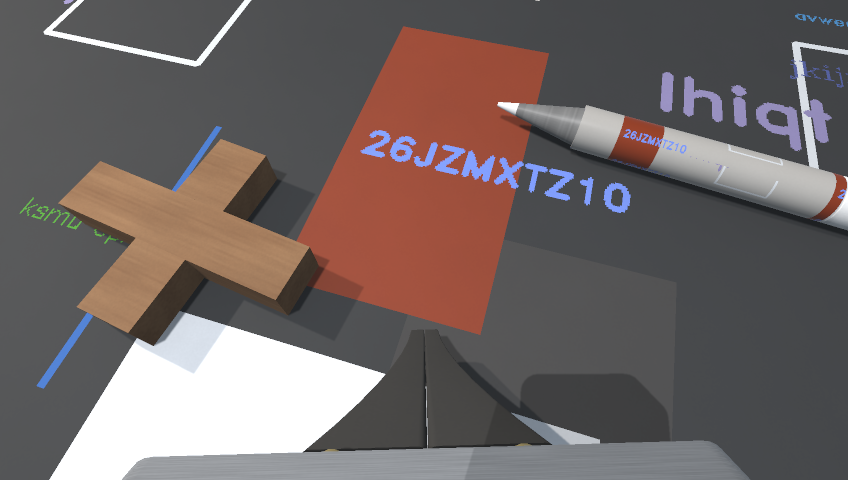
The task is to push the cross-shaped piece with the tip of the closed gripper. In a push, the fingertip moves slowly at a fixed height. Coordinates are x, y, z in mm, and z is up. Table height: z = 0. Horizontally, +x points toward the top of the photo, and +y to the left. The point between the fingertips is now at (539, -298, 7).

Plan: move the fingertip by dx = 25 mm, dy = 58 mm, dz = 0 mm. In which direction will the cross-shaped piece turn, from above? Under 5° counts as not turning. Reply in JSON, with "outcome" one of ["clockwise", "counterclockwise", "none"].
{"outcome": "none"}

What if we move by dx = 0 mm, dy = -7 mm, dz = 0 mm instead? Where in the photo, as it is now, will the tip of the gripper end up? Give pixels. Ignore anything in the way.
(445, 348)

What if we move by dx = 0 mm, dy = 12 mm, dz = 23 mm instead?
(382, 326)
